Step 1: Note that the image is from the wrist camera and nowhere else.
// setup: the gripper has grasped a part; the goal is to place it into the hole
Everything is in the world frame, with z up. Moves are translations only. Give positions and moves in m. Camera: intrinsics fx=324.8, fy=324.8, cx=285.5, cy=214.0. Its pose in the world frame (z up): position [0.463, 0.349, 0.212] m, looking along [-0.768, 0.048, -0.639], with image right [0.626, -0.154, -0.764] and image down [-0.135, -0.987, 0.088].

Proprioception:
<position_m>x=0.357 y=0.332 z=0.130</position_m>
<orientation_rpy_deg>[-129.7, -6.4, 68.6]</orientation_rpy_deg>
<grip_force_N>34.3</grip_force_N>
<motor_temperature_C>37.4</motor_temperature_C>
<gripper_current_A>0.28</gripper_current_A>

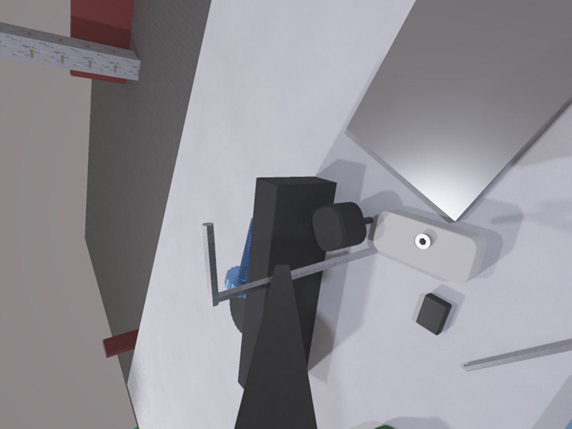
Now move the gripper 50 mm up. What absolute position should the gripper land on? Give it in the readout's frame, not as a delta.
x=0.357 y=0.332 z=0.180
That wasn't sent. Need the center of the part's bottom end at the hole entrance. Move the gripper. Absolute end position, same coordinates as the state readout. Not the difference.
x=0.358 y=0.330 z=0.087
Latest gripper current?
0.28 A
